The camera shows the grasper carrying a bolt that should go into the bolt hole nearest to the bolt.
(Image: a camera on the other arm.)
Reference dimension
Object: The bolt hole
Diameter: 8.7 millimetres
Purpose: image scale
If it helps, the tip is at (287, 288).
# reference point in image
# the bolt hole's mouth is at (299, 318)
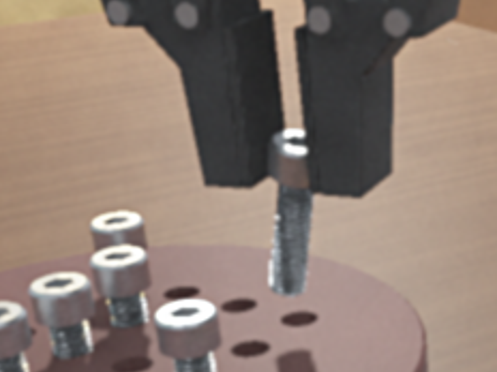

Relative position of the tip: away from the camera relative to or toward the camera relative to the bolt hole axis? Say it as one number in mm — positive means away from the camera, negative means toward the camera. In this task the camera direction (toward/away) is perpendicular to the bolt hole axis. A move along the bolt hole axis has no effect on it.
-4.3

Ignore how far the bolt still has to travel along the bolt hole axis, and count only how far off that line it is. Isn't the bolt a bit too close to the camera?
Yes

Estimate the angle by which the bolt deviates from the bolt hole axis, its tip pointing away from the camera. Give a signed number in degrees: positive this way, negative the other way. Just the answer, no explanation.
9

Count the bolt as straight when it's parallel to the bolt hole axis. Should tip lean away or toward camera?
toward

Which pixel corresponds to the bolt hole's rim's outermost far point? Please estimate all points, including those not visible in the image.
(298, 311)

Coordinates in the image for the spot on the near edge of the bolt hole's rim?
(300, 326)

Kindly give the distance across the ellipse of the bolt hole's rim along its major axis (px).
38

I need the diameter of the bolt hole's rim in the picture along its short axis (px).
15

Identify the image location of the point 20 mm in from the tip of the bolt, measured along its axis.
(294, 206)

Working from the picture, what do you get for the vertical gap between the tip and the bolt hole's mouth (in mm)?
9.4

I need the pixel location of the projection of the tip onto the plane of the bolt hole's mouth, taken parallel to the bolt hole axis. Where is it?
(291, 327)

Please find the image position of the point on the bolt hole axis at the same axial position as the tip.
(295, 280)

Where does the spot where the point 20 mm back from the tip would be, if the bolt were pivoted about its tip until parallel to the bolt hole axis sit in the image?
(277, 201)
